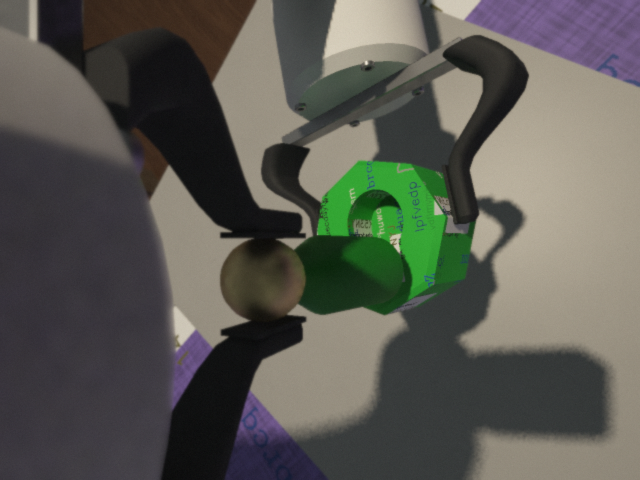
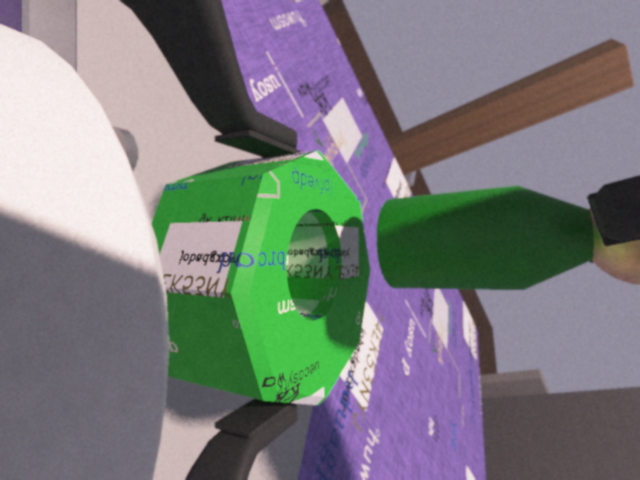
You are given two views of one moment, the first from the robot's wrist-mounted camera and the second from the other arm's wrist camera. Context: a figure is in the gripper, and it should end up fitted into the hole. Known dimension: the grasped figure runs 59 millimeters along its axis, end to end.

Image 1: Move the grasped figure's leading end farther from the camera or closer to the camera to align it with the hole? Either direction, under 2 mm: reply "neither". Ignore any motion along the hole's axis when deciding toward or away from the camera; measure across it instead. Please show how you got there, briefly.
Image 1: leading end at (374, 270), hole at (373, 222)
Image 2: leading end at (391, 243), hole at (317, 264)
Let g be the gap along the axis, d the offset away from image 1's camera, and s the offset downward in image 1
s ≈ 16.6 mm
In image 1 it looks -1.2 mm out along the axis: 0.57 g + 0.82 d - 0.08 s = -1.2
In image 2 it looks 18.3 mm out along the axis: 0.87 g - 0.05 d + 0.49 s = 18.3
Solving: g = 11.2 mm, d = -7.7 mm
Final answer: Farther

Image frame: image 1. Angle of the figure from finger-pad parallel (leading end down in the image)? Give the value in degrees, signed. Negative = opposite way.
+1

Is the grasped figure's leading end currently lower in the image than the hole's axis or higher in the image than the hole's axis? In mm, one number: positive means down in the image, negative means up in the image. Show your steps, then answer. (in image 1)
Leading end at (374, 270), hole at (373, 222)
Gap along the axis ≈ 11.3 mm
Pushed straight in, it lands at (392, 268)
Its miss has a component of 45.7 px down in the image
Scale that way ≈ 2.75 px/mm
Offset = 45.7 / 2.75 = 16.6 mm
Final answer: +16.6

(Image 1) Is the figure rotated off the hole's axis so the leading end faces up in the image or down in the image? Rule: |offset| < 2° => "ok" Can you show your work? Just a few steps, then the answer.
Leading end at (374, 270)
50 mm back along its center line: (261, 279)
If it were straight, that would be at (255, 281)
The difference has a component of 2.9 px up in the image
At about 4.21 px/mm, that's 2.9 / 4.21 = 0.7 mm
Its back end leans asin(0.7 / 50) = 1° that way, so its leading end points down in the image
Final answer: ok
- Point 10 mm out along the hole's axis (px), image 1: (357, 222)
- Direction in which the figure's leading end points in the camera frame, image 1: [0.64, 0.02, 0.77]
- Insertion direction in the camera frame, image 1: [0.67, 0.00, 0.74]
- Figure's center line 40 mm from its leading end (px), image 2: (585, 234)
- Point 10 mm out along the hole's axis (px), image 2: (358, 265)
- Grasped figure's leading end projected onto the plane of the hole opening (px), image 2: (350, 243)

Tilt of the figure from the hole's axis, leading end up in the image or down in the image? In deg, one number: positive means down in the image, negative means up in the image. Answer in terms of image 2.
+3

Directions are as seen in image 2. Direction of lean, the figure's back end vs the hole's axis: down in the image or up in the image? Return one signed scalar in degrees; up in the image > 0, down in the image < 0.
+3
